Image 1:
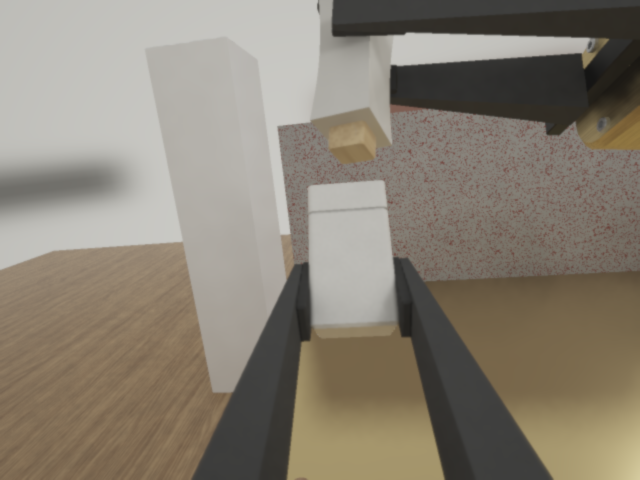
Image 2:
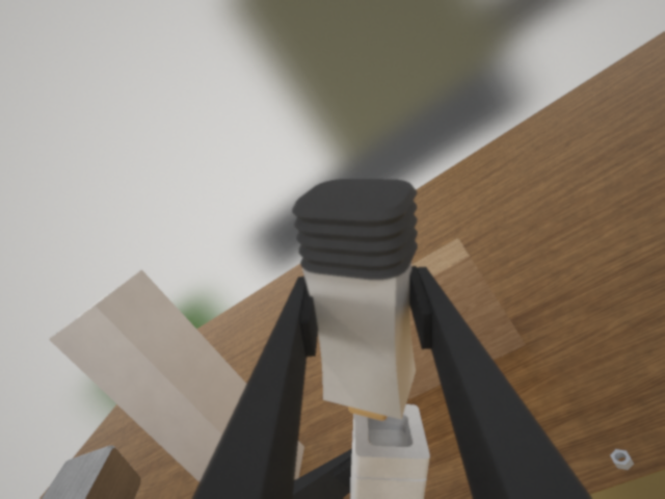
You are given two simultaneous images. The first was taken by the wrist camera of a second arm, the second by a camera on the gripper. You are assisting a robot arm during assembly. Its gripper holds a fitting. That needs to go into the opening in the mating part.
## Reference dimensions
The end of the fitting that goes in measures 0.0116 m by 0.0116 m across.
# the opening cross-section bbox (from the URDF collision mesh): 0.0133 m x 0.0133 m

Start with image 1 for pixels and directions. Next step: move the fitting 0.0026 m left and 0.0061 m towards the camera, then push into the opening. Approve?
No. That move goes the wrong way. Swing the fitting's tail end 6.0° left and 6.8° away from the camera, pivoting on its leading end. Roll it 20.8° counterclockwise, as seen from its tail end. Shift the fitting 0.0026 m left and 0.0061 m away from the camera. Then slide it straight in.

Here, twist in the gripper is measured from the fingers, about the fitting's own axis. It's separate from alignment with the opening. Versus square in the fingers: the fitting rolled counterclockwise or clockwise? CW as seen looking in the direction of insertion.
Clockwise
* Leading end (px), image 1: (352, 154)
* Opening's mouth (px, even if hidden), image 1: (346, 200)
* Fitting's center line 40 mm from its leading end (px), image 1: (357, 43)
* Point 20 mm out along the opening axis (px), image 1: (343, 146)
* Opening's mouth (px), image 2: (389, 428)
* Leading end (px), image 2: (372, 402)
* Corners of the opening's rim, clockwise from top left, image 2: (367, 412), (406, 413), (413, 446), (369, 445)
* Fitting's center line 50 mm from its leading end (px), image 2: (359, 254)
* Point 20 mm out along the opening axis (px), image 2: (393, 376)
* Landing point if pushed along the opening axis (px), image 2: (370, 434)
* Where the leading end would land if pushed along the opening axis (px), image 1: (354, 190)

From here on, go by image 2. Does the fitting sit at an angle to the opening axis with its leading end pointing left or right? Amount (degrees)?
Right, 5.9°

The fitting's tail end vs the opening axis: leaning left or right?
Left
